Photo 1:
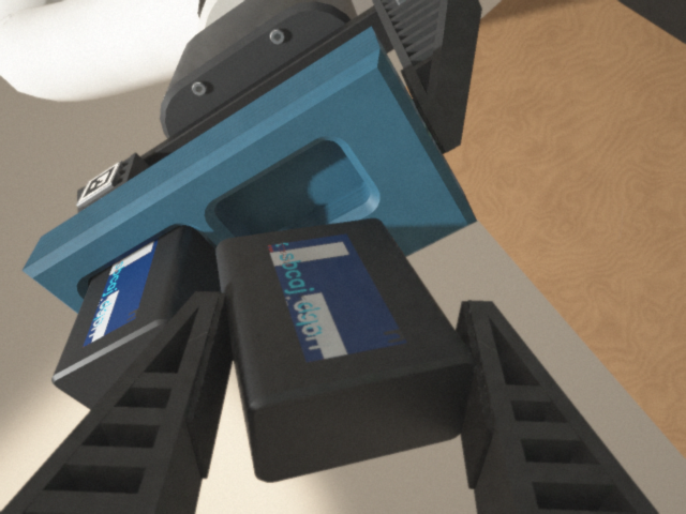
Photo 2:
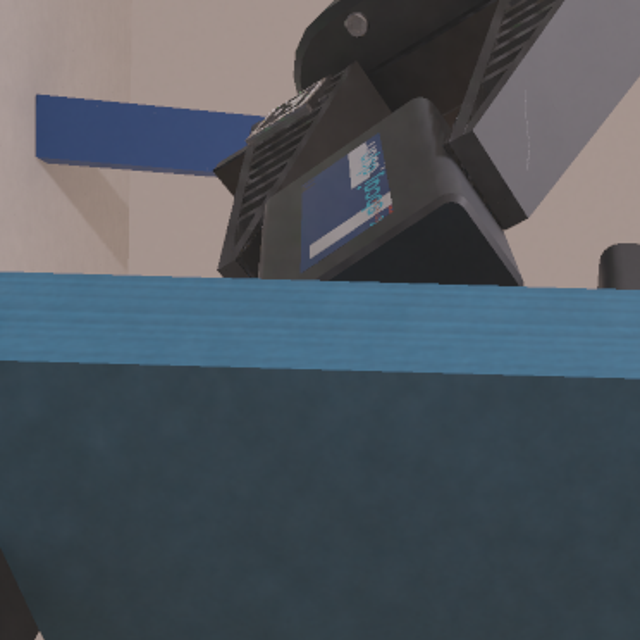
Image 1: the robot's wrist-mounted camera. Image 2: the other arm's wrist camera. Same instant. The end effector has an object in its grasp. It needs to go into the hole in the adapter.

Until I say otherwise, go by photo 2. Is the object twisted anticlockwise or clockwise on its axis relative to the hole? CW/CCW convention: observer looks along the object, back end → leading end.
Clockwise
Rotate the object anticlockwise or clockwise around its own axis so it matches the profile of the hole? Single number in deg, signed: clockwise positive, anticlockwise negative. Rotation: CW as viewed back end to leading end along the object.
-32
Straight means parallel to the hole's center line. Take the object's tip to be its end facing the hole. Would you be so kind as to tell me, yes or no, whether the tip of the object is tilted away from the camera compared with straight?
No
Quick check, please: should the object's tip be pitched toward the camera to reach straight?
No
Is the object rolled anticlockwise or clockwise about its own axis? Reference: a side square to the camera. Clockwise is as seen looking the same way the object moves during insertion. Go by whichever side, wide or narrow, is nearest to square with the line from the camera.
Clockwise
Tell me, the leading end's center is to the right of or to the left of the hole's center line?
Left
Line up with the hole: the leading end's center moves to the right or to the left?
Right
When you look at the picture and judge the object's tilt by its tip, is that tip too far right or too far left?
The tip is too far right.
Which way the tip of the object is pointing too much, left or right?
It points too much to the right.
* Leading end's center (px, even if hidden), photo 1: (302, 264)
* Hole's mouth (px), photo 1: (292, 207)
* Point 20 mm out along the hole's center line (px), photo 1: (293, 262)
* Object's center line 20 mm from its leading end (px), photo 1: (330, 332)
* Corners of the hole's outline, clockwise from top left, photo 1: (207, 212), (333, 139), (376, 202), (257, 266)
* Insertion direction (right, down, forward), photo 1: [-0.07, -0.61, 0.79]
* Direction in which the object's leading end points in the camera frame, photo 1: [-0.27, -0.54, 0.80]
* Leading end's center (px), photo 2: (391, 311)
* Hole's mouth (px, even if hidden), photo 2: (386, 436)
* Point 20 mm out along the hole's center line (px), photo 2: (409, 332)
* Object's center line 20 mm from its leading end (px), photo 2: (381, 244)
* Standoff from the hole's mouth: 23.4 mm
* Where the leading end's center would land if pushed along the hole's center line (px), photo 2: (360, 429)
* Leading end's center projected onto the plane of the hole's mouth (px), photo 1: (300, 199)
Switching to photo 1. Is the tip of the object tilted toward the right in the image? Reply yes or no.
no
